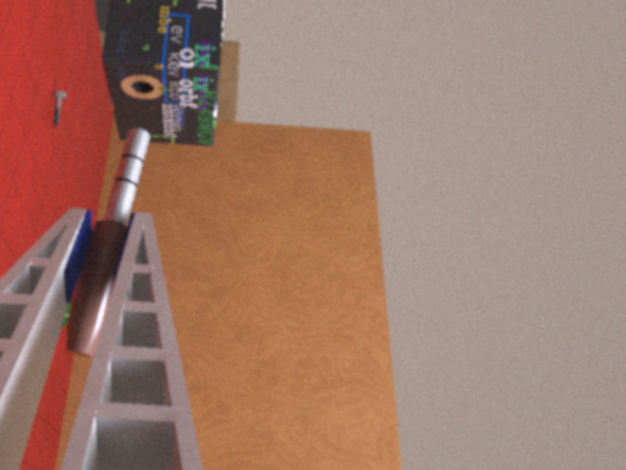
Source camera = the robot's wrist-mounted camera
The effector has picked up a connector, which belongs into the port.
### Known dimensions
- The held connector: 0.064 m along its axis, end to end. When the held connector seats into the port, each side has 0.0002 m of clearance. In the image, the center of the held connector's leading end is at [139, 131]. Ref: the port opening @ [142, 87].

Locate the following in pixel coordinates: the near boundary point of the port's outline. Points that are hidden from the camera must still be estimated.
[143, 81]
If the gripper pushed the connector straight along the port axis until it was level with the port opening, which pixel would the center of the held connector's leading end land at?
[144, 94]
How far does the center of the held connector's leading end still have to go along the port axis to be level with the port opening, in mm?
12.5 mm
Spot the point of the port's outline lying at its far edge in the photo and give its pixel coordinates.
[142, 93]
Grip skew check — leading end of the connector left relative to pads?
no
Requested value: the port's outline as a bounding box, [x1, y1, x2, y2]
[131, 80, 154, 93]
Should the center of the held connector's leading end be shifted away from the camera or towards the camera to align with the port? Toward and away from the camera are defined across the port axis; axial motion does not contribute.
towards
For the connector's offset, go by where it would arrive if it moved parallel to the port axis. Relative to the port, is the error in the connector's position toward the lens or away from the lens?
Away from the lens
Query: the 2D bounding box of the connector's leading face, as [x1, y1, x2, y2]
[132, 127, 147, 135]
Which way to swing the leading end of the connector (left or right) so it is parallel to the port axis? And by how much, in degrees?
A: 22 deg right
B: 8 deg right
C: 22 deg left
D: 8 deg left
D
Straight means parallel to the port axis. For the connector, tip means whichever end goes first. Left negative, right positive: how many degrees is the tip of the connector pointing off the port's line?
8°
